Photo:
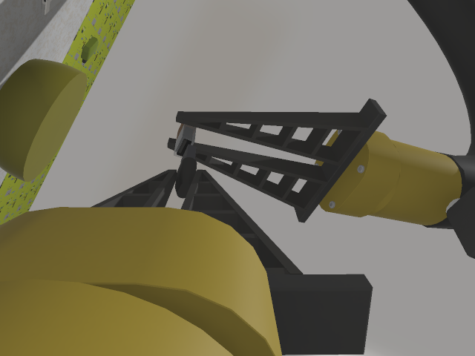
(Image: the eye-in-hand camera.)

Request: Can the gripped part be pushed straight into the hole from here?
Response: Not yet. Shift the gripped part 3 mm left and 3 mm away from the camera. Then push it straight in.
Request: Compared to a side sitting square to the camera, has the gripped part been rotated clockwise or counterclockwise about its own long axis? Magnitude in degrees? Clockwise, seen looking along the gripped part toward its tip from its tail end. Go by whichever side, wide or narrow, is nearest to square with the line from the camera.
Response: clockwise, 15°
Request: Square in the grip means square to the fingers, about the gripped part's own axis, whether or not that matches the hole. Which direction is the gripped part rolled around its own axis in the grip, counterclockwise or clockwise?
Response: clockwise
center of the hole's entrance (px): (184, 148)
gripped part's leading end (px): (188, 153)
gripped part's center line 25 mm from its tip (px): (185, 184)
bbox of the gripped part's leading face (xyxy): [180, 143, 196, 162]
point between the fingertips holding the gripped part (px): (187, 173)
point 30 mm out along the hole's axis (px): (178, 184)
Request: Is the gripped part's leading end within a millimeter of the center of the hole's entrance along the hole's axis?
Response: no
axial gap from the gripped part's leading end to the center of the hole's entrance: 8 mm
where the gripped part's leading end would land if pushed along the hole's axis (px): (189, 145)
